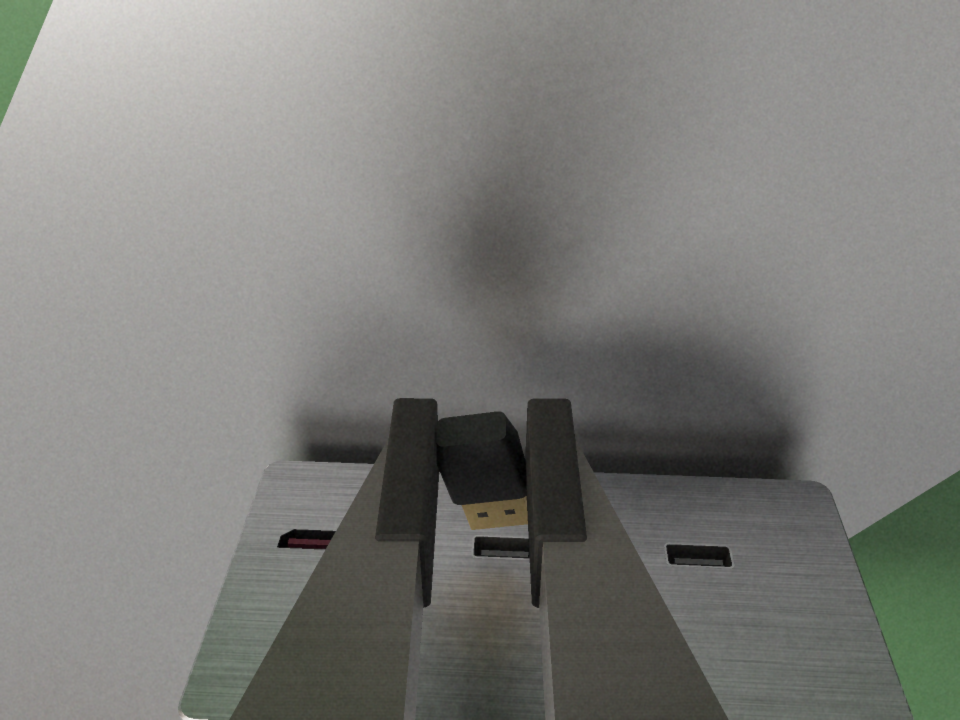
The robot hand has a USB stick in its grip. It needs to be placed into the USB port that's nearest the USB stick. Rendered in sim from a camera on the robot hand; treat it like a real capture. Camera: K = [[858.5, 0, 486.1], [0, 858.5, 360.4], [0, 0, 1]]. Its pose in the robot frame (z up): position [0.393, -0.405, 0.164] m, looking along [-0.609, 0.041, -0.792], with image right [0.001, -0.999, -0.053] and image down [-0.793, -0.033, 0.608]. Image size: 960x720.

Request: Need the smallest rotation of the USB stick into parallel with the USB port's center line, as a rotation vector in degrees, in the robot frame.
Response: [0, 13, -10]

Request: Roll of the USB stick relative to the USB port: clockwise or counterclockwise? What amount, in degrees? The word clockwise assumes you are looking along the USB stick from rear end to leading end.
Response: counterclockwise, 3°

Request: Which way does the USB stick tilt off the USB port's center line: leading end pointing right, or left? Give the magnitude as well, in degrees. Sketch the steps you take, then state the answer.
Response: Leading end at (500, 517)
30 mm back along its center line: (472, 431)
If it were straight, that would be at (502, 401)
The difference has a component of 29.6 px left
At about 5.76 px/mm, that's 29.6 / 5.76 = 5.1 mm
Its rear end leans asin(5.1 / 30) = 10° that way, so its leading end points right
Final answer: right, 10°

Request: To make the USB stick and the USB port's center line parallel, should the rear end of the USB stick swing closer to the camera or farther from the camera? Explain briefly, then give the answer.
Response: Leading end at (500, 517)
30 mm back along its center line: (472, 431)
If it were straight, that would be at (502, 401)
The difference has a component of 25.8 px closer to the camera
At about 3.81 px/mm, that's 25.8 / 3.81 = 6.8 mm
Its rear end leans asin(6.8 / 30) = 13° that way, so its leading end points farther from the camera
Final answer: farther

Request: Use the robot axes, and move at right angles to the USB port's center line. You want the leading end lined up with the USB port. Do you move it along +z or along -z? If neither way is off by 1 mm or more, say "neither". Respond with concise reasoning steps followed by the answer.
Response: Move right ≈ 0.9 mm, along [0.00, -1.00, -0.02]
Move farther from the camera ≈ 0.7 mm, along [0.00, 0.02, -1.00]
z: 0.9 × -0.02 + 0.7 × -1.0 = -0.7 mm
Final answer: neither

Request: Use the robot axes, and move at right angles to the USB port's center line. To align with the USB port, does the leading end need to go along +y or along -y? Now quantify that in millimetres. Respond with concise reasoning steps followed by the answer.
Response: Move right ≈ 0.9 mm, along [0.00, -1.00, -0.02]
Move farther from the camera ≈ 0.7 mm, along [0.00, 0.02, -1.00]
y: 0.9 × -1.0 + 0.7 × 0.02 = -0.9 mm
Final answer: -y, 0.9 mm

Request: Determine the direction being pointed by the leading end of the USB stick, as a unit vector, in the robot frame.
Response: [-0.96, -0.17, -0.23]

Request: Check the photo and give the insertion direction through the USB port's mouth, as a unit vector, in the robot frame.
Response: [-1.00, 0.00, 0.00]

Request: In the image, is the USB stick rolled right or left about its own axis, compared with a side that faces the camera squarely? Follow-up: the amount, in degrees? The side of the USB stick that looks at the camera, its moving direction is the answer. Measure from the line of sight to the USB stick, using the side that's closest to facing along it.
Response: left, 15°
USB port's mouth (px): (505, 547)
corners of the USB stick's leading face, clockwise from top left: (470, 510), (530, 504), (531, 524), (471, 530)
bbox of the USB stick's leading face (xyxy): [470, 504, 531, 530]
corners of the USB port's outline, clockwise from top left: (474, 536), (536, 538), (536, 558), (473, 556)
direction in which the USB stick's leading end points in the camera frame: [0.18, 0.63, 0.76]
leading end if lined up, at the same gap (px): (505, 515)
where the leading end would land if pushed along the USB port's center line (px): (500, 550)
